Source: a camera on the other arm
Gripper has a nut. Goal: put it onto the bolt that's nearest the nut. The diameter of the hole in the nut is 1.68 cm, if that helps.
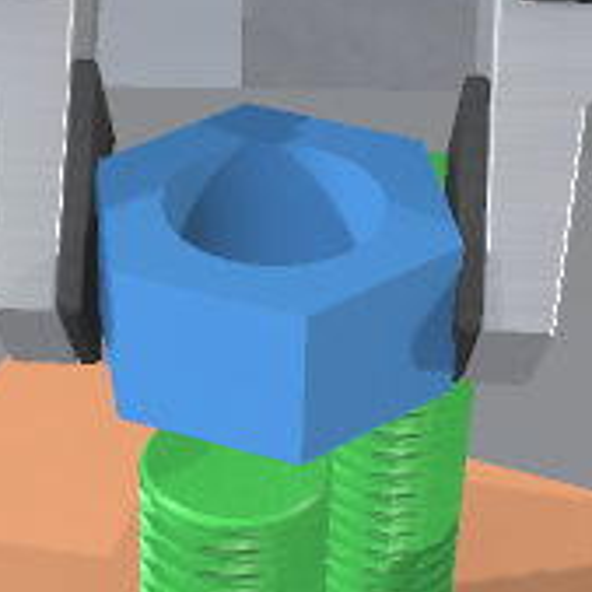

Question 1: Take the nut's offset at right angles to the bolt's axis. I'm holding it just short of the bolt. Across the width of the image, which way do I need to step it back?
To the left.

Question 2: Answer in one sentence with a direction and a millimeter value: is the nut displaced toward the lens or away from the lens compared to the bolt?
It is displaced 3.4 mm away from the lens.

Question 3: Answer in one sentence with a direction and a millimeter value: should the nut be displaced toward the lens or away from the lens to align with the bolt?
It should be displaced 3.4 mm toward the lens.

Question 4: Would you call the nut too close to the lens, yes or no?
No
